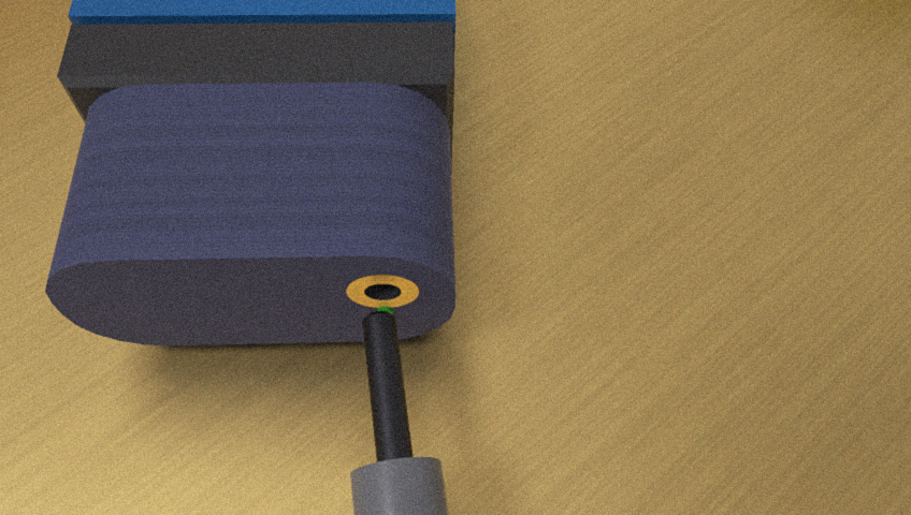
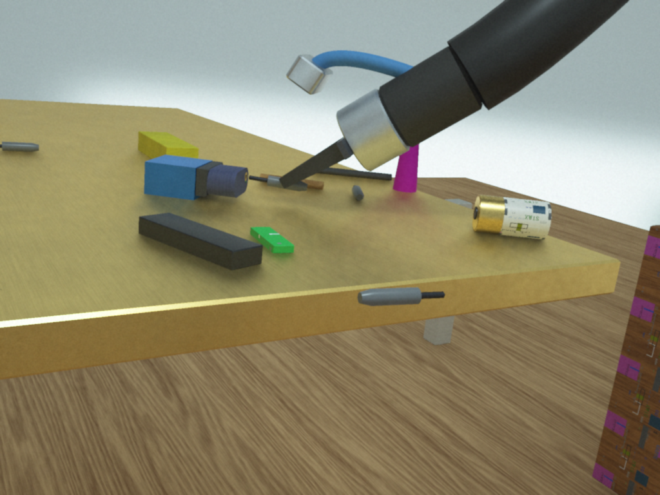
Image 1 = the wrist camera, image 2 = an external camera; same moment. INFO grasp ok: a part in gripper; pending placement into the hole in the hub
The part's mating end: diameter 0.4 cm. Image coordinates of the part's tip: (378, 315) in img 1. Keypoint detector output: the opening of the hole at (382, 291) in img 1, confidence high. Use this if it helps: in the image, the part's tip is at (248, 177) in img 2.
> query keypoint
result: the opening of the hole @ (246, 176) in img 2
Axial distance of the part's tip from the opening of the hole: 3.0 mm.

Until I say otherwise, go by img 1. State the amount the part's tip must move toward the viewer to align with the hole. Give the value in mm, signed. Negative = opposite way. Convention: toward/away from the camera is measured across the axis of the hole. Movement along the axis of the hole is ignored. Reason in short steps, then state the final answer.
Img 1: tip at (378, 315), hole at (382, 291)
Img 2: tip at (248, 177), hole at (246, 176)
Let g be the gap along the axis, d the offset away from img 1's camera, and s the offset to the right in img 1
s ≈ -0.5 mm
In img 1 it looks 2.8 mm out along the axis: 0.89 g + 0.45 d = 2.8
In img 2 it looks 0.4 mm across the axis (down is positive): 0.99 d - 0.12 s = 0.4
Solving: g = 3.0 mm, d = 0.3 mm
Answer: 0.3

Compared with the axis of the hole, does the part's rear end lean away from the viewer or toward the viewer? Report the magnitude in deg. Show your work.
If it were straight, the part would be seen about 65° from end-on
It's seen about 68° from end-on
Its rear end leans 68 - 65 = 3° away from the viewer, so its tip points toward the viewer
Answer: 3° away
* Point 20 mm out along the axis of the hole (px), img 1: (380, 457)
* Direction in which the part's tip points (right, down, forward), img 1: [-0.15, -0.90, 0.42]
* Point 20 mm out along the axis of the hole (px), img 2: (266, 179)
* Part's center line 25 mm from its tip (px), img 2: (275, 181)
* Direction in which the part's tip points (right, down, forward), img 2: [-0.99, -0.17, -0.03]
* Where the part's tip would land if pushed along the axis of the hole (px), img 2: (245, 176)
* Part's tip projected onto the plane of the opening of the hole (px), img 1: (378, 292)
